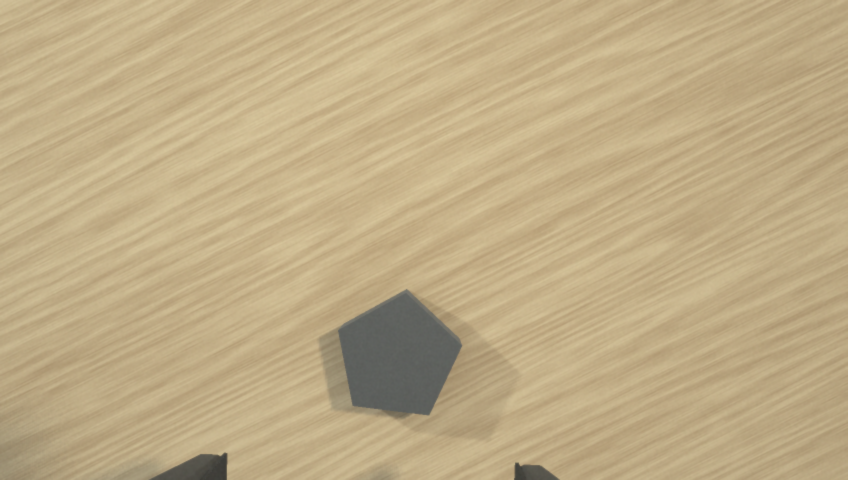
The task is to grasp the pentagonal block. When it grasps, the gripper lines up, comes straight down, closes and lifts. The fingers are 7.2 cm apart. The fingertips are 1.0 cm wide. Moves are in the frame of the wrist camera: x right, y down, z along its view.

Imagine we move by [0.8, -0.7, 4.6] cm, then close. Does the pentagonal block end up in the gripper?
Yes

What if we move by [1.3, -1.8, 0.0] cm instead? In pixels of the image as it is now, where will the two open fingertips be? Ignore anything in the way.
[278, 400] and [565, 410]

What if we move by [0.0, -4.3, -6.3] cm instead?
[39, 357] and [598, 377]
